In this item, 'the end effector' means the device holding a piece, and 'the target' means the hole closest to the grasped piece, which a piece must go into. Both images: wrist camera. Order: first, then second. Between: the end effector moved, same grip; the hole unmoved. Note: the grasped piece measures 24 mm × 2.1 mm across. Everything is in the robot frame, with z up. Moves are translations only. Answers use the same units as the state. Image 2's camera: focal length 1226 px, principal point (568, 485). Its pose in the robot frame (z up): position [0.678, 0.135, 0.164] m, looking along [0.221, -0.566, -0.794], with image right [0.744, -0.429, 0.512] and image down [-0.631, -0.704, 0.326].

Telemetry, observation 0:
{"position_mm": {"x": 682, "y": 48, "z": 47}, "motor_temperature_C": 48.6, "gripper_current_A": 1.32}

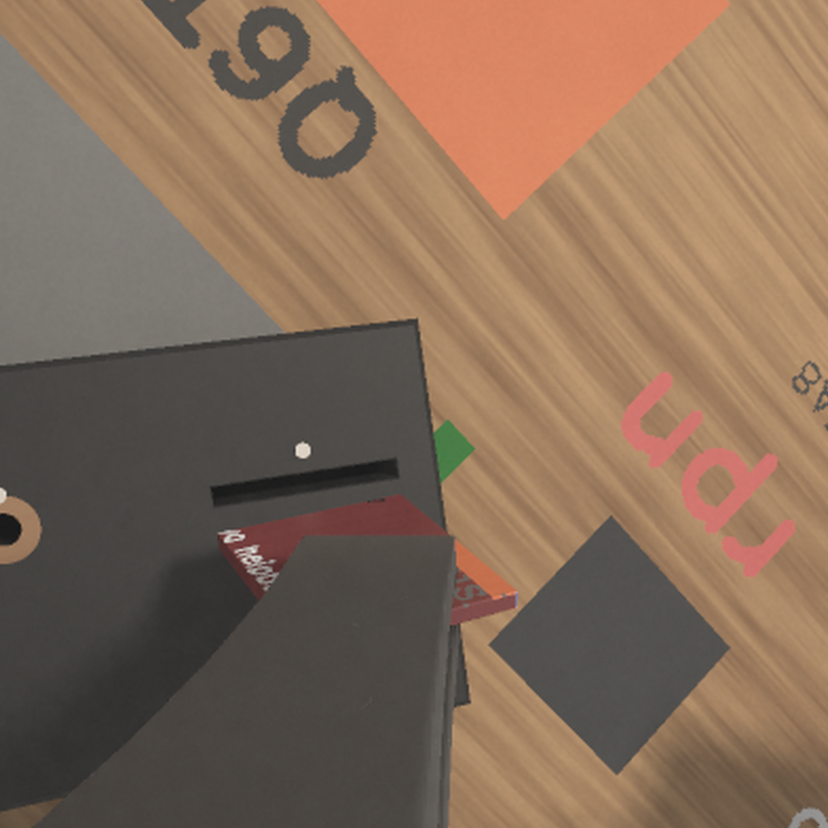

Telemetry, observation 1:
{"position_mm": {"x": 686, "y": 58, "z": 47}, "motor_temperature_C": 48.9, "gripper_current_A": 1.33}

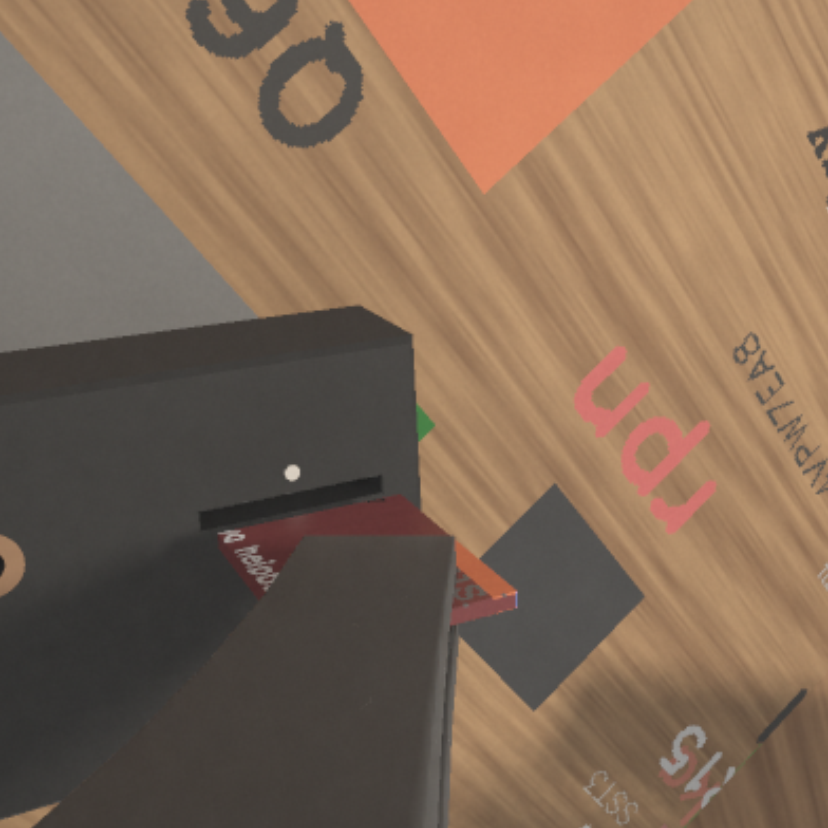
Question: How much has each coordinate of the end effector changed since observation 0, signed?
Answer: {"x": 4, "y": 10, "z": 0}
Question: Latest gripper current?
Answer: 1.33 A
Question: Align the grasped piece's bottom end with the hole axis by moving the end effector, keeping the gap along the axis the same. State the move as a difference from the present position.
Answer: {"x": 0, "y": 0, "z": 0}
